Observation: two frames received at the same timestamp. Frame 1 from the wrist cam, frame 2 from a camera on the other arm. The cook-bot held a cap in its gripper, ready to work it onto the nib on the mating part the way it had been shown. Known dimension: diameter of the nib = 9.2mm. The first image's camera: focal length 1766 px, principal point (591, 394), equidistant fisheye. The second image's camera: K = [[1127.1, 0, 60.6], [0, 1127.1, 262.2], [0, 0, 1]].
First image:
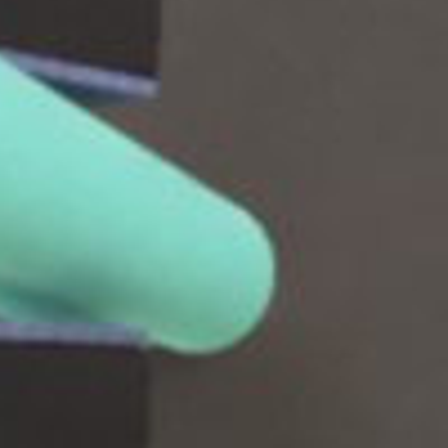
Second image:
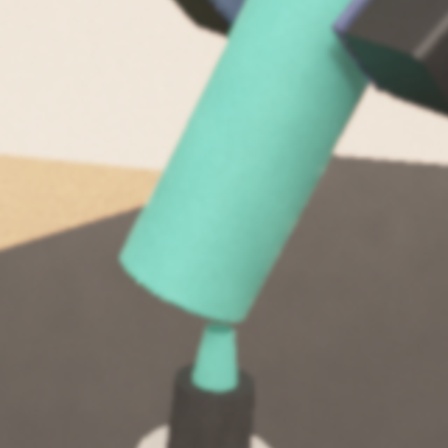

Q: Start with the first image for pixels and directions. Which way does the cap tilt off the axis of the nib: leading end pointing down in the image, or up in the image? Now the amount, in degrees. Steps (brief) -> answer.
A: Leading end at (202, 276)
30 mm back along its center line: (59, 206)
If it were straight, that would be at (197, 270)
The difference has a component of 66.5 px up in the image
At about 13.57 px/mm, that's 66.5 / 13.57 = 4.9 mm
Its tail end leans asin(4.9 / 30) = 9° that way, so its leading end points down in the image
Final answer: Down, 9°

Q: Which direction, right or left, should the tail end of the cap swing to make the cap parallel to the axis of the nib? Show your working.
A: Leading end at (202, 276)
30 mm back along its center line: (59, 206)
If it were straight, that would be at (197, 270)
The difference has a component of 139.7 px left
At about 13.42 px/mm, that's 139.7 / 13.42 = 10.4 mm
Its tail end leans asin(10.4 / 30) = 20° that way, so its leading end points right
Final answer: Right

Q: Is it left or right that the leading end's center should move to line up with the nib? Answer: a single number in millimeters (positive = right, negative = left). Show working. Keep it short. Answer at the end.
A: Leading end at (202, 276), nib at (165, 251)
Gap along the axis ≈ 4.3 mm
Pushed straight on, it lands at (202, 277)
Its miss has a component of 36.9 px right
Scale that way ≈ 10.75 px/mm
Offset = 36.9 / 10.75 = 3.4 mm
Final answer: -3.4

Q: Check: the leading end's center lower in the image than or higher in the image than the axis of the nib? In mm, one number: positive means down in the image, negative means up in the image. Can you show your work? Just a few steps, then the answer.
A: Leading end at (202, 276), nib at (165, 251)
Gap along the axis ≈ 4.3 mm
Pushed straight on, it lands at (202, 277)
Its miss has a component of 26.0 px down in the image
Scale that way ≈ 10.83 px/mm
Offset = 26.0 / 10.83 = 2.4 mm
Final answer: +2.4
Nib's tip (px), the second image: (219, 328)
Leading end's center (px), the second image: (181, 287)
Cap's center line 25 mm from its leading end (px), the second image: (299, 60)
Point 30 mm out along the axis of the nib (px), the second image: (247, 32)
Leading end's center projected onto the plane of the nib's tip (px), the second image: (178, 326)
